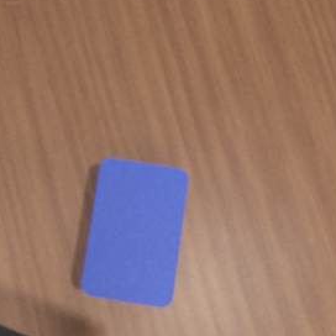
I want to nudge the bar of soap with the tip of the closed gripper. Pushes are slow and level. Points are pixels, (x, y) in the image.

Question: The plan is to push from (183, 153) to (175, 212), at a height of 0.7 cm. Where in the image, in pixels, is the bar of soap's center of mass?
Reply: (133, 232)

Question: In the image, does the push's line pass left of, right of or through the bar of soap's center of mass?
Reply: Right of it

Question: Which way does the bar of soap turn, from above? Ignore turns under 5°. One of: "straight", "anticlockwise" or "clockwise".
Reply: clockwise
